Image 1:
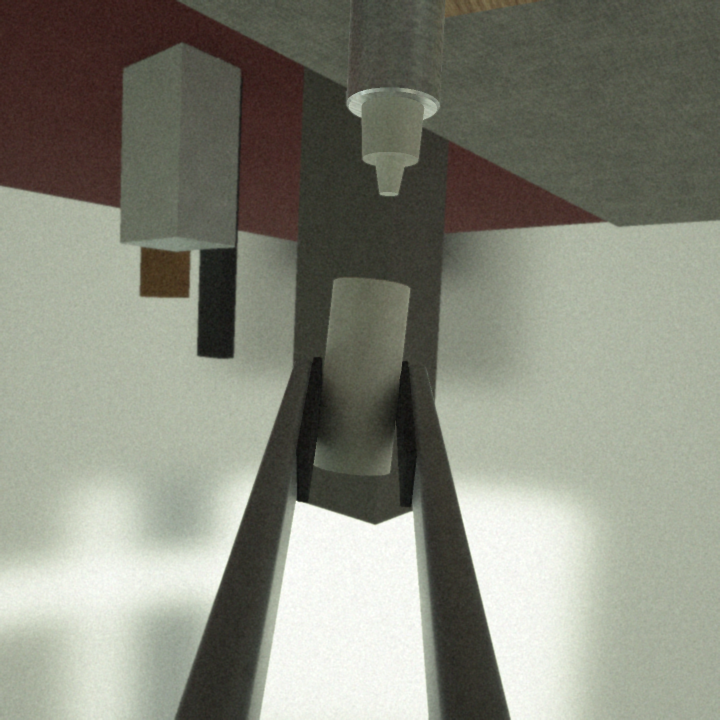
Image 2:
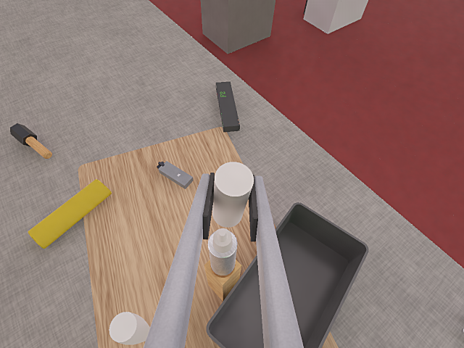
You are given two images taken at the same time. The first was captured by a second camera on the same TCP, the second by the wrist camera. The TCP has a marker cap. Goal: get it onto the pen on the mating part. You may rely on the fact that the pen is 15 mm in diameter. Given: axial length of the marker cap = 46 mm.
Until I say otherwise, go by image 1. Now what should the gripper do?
Swing the marker cap's back end 3.7° to the right and 4.4° away from the viewer, pivoting on its leading end. Shift the marker cap 0.31 cm to the right and 0.50 cm toward the viewer. Then push it straight on.

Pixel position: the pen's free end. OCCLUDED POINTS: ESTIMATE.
(388, 194)

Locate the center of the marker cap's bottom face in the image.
(372, 284)

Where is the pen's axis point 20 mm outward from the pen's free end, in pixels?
(384, 277)

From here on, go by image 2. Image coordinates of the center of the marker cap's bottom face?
(227, 212)

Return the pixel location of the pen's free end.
(222, 233)

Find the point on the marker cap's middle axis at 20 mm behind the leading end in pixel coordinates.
(229, 200)

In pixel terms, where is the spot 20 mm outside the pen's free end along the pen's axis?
(222, 221)

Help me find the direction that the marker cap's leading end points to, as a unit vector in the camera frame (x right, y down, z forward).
[-0.09, 0.49, 0.87]

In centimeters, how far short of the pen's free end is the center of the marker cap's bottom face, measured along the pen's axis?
2.13 cm

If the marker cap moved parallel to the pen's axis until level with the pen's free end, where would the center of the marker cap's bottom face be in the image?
(227, 226)

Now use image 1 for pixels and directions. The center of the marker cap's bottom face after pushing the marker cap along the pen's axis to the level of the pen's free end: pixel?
(376, 197)
